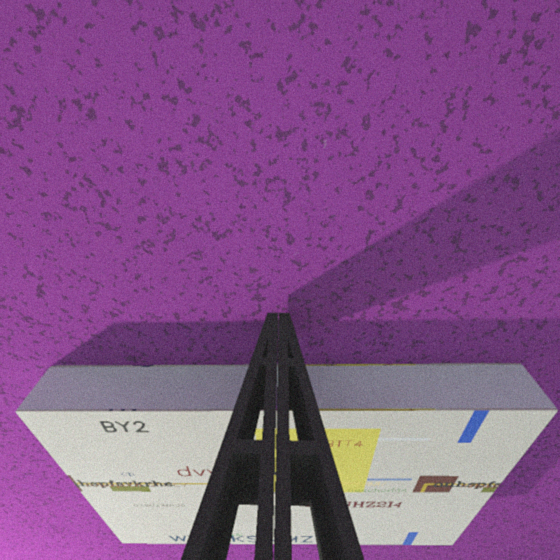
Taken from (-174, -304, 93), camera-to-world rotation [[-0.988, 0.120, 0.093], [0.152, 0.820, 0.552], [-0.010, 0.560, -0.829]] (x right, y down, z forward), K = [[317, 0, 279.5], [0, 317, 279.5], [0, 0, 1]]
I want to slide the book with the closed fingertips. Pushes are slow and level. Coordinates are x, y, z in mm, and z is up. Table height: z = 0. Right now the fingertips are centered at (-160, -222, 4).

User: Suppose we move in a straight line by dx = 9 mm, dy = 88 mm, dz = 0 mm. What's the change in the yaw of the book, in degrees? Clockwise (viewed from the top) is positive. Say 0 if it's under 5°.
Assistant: 0
